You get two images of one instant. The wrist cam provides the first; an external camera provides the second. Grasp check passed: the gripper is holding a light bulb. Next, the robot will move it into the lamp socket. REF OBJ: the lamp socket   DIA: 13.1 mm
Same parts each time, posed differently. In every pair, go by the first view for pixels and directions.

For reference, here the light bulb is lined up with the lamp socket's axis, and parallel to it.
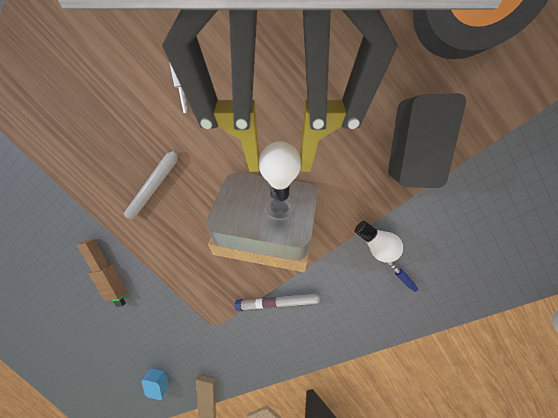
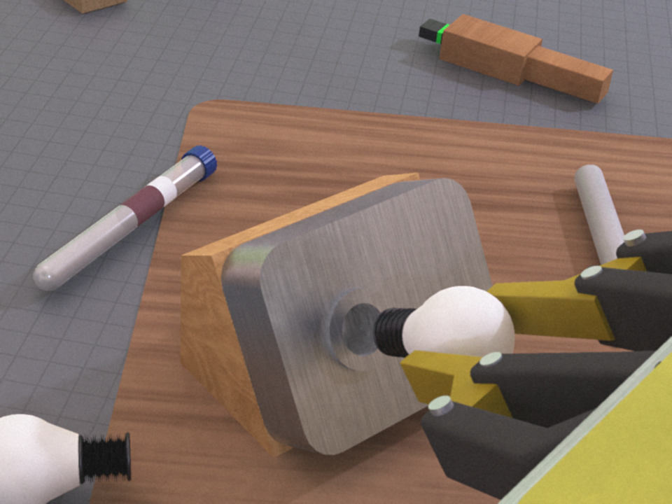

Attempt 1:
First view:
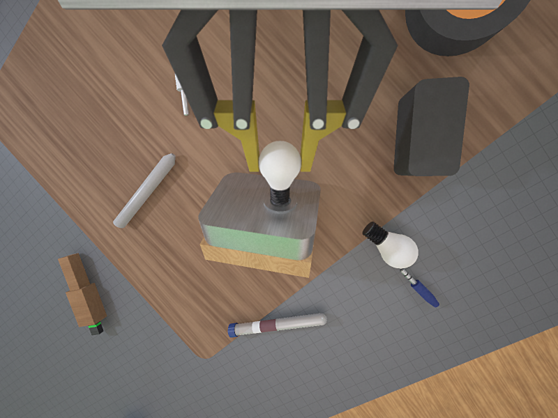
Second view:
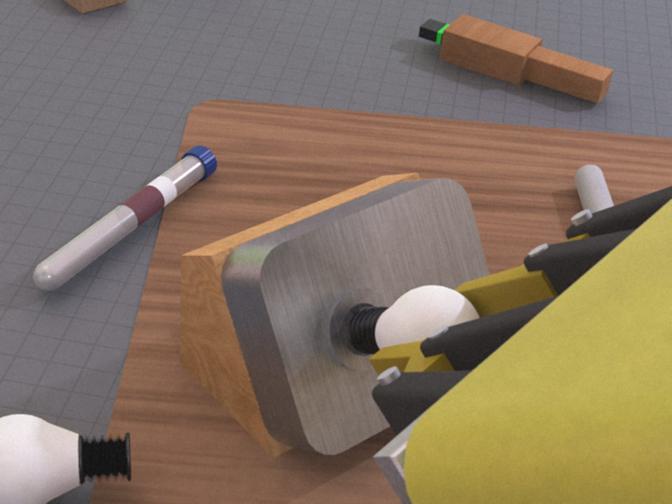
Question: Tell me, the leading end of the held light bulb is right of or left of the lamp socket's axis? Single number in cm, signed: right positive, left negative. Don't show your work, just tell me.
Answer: -0.03

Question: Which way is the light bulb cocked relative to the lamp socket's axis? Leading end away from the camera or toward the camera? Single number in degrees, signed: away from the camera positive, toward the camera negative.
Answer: 0.0

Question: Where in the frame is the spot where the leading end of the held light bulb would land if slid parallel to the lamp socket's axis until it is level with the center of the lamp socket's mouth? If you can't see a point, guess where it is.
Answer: (279, 199)
